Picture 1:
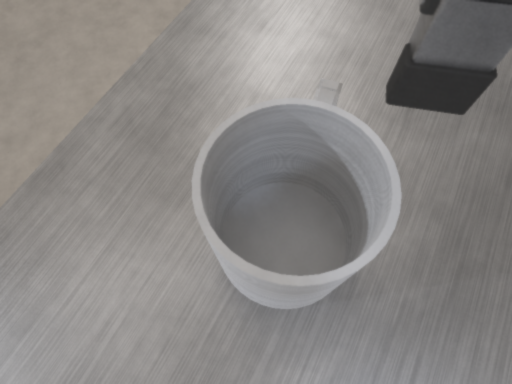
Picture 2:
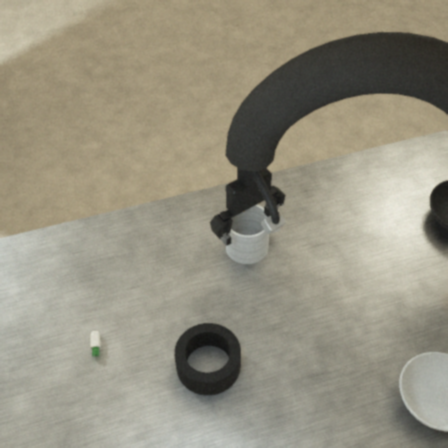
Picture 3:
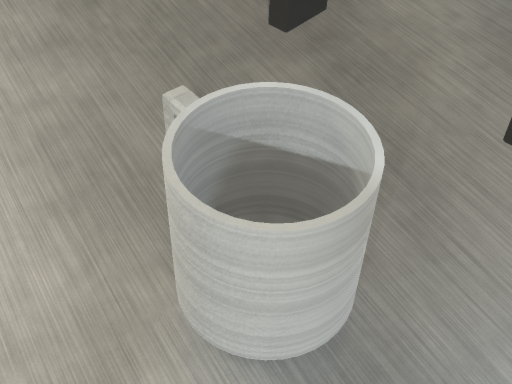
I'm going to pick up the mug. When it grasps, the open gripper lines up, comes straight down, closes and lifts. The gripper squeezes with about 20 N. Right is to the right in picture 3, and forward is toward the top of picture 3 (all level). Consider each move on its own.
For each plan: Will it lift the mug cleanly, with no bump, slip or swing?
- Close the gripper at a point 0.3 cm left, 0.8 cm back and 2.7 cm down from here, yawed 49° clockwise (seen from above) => No
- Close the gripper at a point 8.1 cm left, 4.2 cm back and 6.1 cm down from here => No
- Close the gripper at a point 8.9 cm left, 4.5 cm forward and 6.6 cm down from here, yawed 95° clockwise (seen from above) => Yes
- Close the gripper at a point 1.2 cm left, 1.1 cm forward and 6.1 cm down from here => No
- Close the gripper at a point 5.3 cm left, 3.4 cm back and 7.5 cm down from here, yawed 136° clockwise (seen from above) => No
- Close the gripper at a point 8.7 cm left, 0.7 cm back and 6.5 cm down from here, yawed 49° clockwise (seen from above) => No
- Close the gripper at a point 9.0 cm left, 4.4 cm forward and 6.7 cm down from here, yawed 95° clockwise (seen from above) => Yes
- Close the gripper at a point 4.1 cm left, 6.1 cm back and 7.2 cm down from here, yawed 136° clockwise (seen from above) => No
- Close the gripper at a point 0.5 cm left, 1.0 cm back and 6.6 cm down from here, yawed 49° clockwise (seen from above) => No
